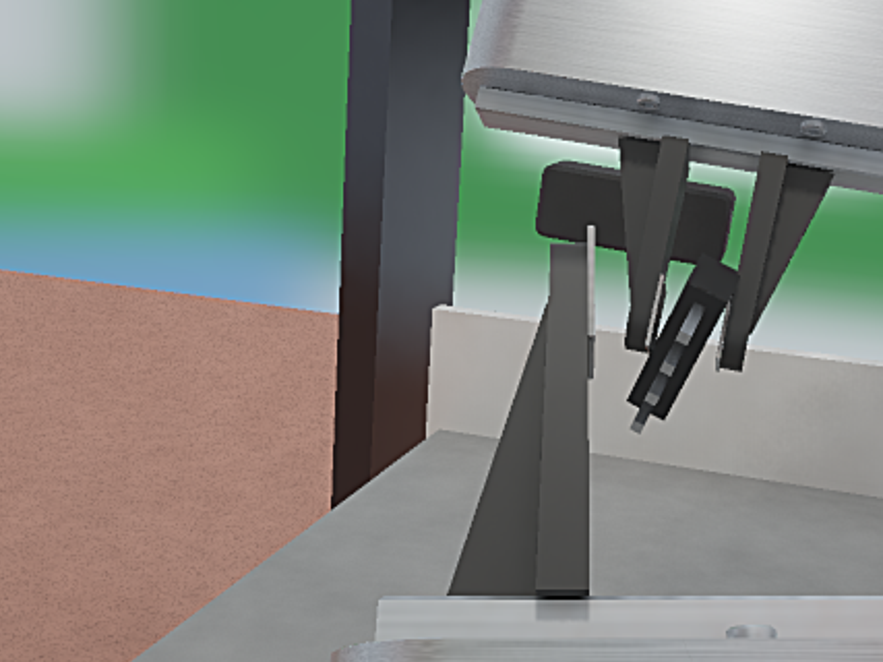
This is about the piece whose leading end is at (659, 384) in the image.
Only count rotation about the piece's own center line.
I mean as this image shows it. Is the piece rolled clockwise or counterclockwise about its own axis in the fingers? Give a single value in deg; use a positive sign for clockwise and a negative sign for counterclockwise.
15.8
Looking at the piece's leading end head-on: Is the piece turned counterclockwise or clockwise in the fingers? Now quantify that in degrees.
clockwise, 15.8°
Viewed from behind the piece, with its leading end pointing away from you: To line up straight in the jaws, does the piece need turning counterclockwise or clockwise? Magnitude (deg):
clockwise, 15.8°
